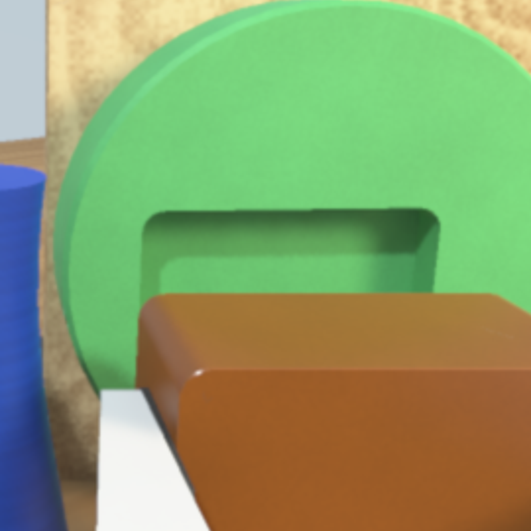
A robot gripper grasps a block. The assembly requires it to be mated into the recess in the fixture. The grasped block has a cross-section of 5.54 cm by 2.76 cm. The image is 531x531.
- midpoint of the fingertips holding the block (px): (343, 423)
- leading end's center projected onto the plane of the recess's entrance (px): (243, 296)
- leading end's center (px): (318, 379)
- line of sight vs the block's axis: 32 degrees
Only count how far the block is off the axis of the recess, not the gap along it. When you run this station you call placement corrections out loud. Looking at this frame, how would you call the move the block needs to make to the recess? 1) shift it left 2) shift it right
2
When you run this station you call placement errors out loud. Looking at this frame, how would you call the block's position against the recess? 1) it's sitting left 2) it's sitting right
1
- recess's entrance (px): (287, 281)
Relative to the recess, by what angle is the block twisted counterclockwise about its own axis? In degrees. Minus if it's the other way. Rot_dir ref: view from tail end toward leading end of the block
-1
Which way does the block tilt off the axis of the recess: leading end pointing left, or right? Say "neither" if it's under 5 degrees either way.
neither
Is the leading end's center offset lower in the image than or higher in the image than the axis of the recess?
lower
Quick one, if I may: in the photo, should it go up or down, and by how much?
Up, 3.1 mm
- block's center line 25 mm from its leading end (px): (392, 463)
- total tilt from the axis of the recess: 1 degree
